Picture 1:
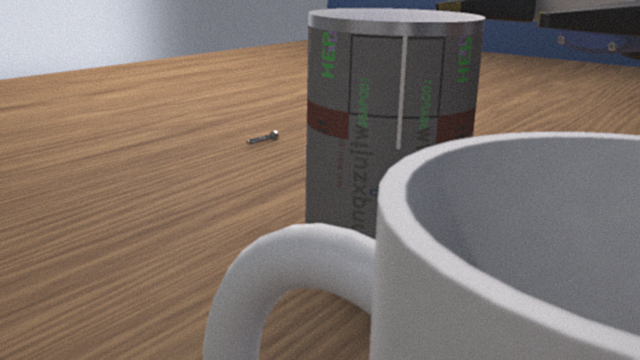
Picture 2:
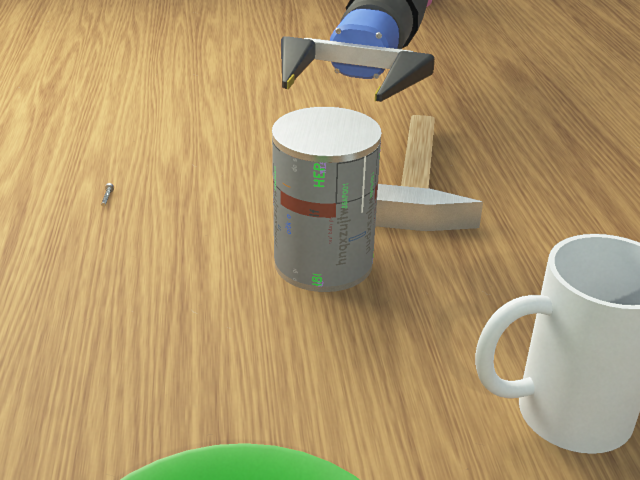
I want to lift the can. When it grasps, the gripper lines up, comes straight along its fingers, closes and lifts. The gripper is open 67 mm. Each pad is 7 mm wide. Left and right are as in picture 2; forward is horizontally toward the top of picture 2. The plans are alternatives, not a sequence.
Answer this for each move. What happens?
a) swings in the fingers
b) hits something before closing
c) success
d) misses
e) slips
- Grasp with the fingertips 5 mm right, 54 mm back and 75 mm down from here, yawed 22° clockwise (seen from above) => b
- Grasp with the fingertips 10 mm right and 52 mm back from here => b
